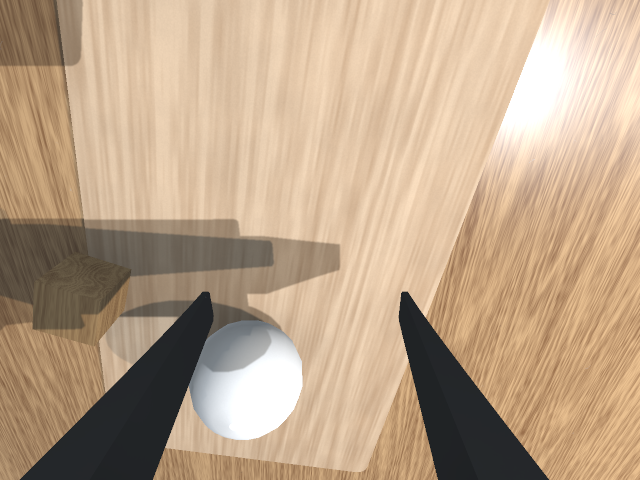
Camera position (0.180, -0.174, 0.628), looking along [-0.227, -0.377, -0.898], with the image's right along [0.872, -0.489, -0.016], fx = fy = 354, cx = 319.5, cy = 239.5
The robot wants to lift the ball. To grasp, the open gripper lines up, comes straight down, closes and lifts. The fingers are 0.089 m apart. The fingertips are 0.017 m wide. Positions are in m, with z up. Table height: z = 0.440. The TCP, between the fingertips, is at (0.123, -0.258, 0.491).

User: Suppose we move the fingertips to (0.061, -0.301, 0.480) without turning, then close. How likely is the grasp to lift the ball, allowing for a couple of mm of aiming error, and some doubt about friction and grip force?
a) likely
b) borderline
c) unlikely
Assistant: a

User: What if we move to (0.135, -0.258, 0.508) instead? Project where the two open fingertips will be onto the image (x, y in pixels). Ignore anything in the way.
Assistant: (223, 317) and (433, 317)

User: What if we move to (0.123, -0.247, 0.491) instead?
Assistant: (197, 287) and (390, 287)
